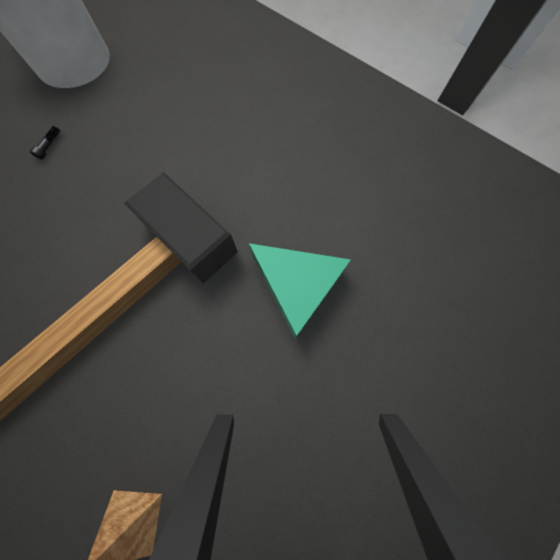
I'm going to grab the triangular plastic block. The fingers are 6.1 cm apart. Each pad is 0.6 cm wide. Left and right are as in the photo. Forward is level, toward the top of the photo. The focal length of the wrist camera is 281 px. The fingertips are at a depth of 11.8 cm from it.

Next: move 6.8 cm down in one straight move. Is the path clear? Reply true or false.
true
